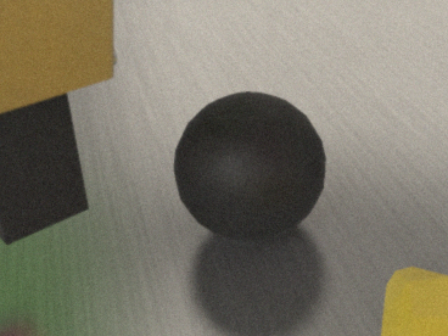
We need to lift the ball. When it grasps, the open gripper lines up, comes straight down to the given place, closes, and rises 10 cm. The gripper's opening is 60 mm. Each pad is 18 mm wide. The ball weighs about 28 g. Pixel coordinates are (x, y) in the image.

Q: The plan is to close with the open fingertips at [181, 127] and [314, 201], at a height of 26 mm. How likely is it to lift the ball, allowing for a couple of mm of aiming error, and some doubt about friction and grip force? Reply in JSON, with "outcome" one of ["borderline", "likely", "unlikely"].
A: {"outcome": "likely"}
